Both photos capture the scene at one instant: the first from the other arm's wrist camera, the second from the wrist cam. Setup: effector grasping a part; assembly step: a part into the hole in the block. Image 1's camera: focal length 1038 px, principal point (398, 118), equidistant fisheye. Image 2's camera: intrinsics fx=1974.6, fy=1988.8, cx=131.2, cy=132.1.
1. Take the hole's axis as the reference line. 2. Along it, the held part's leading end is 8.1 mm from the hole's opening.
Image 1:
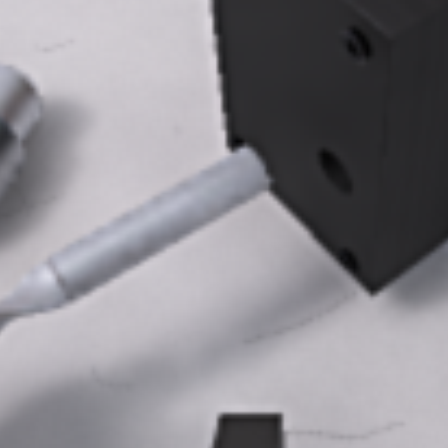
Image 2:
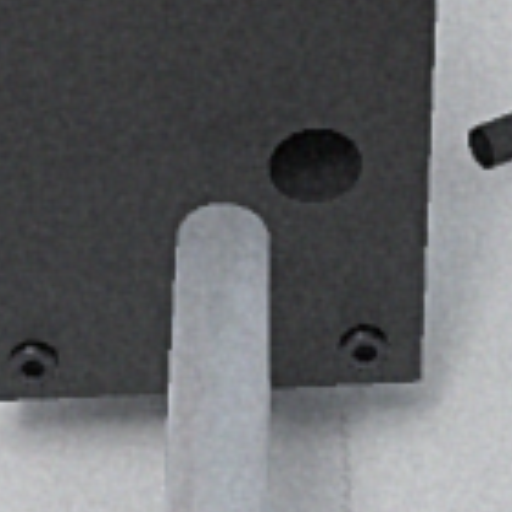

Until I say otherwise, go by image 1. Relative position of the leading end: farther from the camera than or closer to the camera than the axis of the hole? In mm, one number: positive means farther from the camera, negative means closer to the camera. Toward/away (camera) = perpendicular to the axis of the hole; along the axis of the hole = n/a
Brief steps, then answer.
Image 1: leading end at (259, 166), hole at (335, 171)
Image 2: leading end at (223, 234), hole at (315, 166)
Let g be the gap along the axis, d the offset away from image 1's camera, and s the offset downward in image 1
s ≈ -7.0 mm
In image 1 it looks 9.1 mm out along the axis: 0.93 g + 0.38 d + 0.01 s = 9.1
In image 2 it looks -8.2 mm across the axis (right is positive): -0.58 d + 0.81 s = -8.2
Solving: g = 8.1 mm, d = 4.4 mm
Answer: +4.4

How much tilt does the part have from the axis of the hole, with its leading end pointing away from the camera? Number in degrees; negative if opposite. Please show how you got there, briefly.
If it were straight, the part would be seen about 71° from end-on
It's seen about 73° from end-on
Its tail end leans 73 - 71 = 2° farther from the camera, so its leading end points closer to the camera
Answer: -2

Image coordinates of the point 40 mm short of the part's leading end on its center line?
(30, 296)

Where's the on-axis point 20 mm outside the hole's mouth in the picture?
(229, 242)

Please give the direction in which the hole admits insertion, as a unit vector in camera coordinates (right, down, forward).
[0.74, -0.49, 0.45]

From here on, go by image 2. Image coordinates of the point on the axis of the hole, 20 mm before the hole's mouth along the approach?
(336, 325)

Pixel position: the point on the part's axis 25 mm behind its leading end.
(217, 455)

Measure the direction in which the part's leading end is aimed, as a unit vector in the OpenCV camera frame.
[0.05, -0.59, 0.80]

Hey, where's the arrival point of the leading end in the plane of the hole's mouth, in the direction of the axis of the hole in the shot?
(218, 173)

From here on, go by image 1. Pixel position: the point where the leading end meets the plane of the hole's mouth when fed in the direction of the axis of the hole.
(301, 139)
